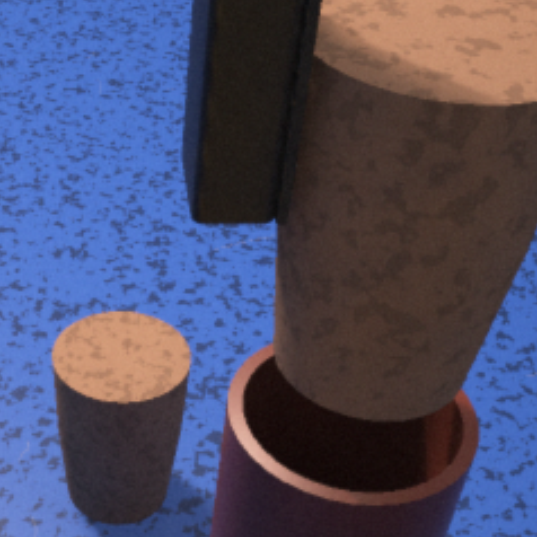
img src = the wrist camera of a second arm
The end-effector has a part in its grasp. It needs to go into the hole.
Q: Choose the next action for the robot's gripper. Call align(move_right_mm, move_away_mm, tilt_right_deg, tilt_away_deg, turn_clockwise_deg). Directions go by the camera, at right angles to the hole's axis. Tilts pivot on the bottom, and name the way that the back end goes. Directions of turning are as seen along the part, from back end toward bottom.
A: align(-0.3, -0.2, 0, 0, 0)

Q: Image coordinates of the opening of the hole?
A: [351, 411]

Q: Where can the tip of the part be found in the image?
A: [368, 355]

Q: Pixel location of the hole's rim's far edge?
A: [367, 344]

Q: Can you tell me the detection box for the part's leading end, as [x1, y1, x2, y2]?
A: [273, 296, 464, 421]

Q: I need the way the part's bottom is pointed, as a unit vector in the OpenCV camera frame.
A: [-0.02, 0.73, 0.68]

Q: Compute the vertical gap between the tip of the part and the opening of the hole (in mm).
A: 9 mm

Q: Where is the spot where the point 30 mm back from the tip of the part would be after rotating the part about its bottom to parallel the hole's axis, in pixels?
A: [427, 108]

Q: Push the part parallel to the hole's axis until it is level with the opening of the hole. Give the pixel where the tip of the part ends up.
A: [354, 410]
